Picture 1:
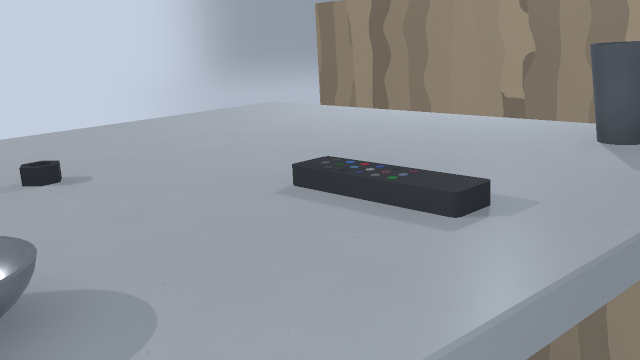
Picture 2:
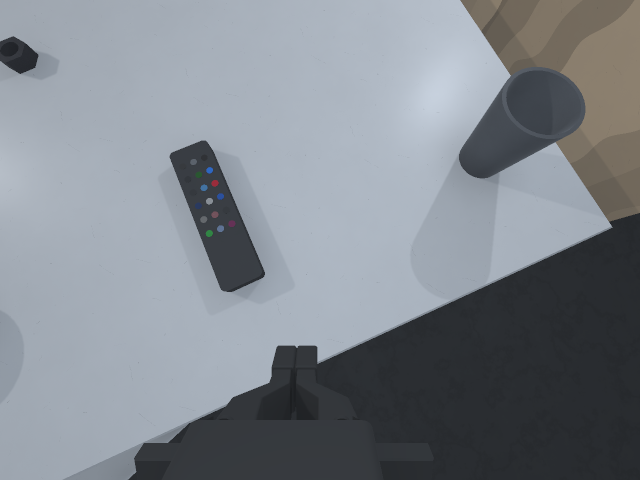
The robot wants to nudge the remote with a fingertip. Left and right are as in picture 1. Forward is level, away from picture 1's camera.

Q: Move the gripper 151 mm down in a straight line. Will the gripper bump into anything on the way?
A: Yes
